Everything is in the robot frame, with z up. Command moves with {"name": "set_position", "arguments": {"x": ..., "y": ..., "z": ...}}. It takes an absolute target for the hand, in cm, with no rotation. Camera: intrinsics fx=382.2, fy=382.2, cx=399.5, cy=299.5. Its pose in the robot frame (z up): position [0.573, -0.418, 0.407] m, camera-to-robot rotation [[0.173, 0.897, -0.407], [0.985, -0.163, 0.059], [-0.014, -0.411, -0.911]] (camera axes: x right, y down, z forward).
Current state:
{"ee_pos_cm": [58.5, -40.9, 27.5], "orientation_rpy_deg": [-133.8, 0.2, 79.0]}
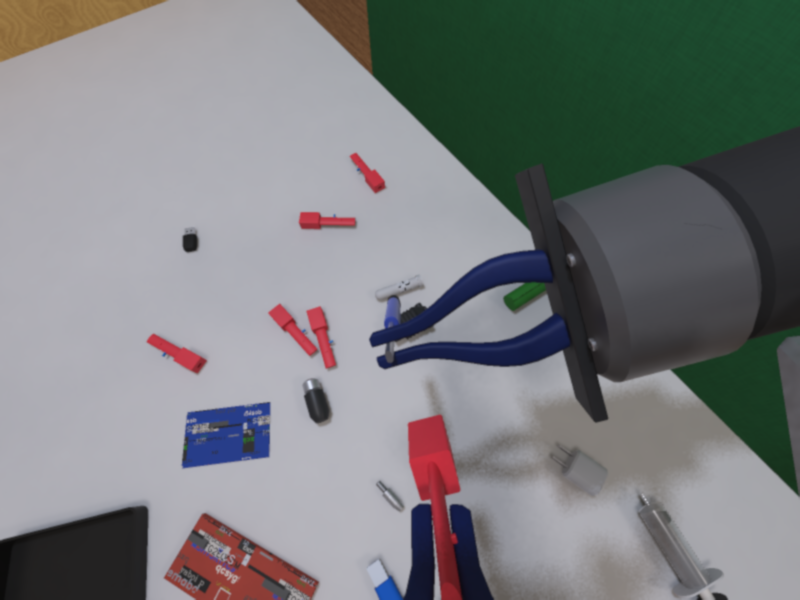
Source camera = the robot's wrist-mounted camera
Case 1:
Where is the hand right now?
[58.5, -40.9, 27.5]
